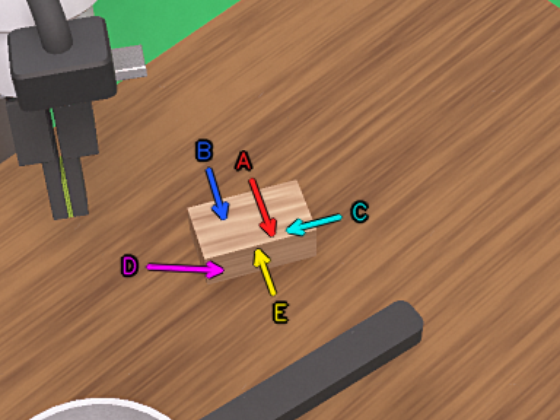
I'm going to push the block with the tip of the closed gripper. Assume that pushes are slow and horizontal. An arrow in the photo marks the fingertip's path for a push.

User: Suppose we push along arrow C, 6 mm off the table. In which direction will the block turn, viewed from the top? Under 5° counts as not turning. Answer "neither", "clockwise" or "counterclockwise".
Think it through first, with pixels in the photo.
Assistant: The push goes from (339, 217) to (289, 230).
In the photo, it goes mostly left.
The center of mass is at (252, 232). Projected to the push's height, it's at (252, 239).
The push's line passes through the center of mass.
Pushing left, through the center of mass, slides it with almost no turn.
Answer: neither
